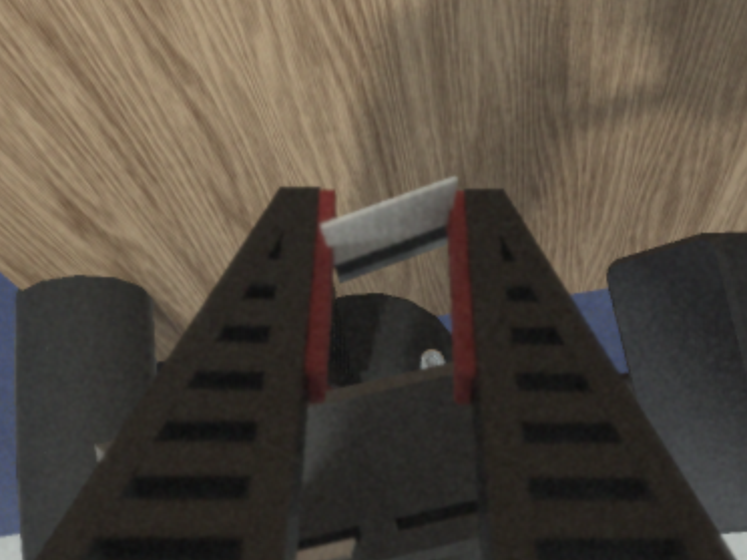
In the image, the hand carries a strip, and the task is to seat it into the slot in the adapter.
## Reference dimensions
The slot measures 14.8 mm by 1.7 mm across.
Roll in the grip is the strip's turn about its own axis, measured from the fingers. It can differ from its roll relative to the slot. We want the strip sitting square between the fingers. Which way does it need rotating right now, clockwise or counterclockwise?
It needs rotating clockwise, by 20.8°.
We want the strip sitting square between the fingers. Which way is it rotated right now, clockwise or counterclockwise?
Right now it's rotated counterclockwise, by 20.8°.
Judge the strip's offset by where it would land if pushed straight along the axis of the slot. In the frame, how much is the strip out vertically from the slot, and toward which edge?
30.5 mm, toward the top edge
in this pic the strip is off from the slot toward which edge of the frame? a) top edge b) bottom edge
a
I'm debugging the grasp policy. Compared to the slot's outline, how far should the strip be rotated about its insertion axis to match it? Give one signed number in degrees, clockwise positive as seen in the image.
7.4°
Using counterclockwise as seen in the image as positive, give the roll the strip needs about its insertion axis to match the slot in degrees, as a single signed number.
-7.4
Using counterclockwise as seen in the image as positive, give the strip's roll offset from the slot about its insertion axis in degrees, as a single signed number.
7.4
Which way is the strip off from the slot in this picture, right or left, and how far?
Left, 7.8 mm
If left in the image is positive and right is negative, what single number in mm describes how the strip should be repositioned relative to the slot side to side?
-7.8 mm
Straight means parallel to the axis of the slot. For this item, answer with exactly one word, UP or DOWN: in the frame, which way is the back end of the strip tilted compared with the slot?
UP
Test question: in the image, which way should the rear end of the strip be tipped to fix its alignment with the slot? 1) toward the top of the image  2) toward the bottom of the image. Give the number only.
2
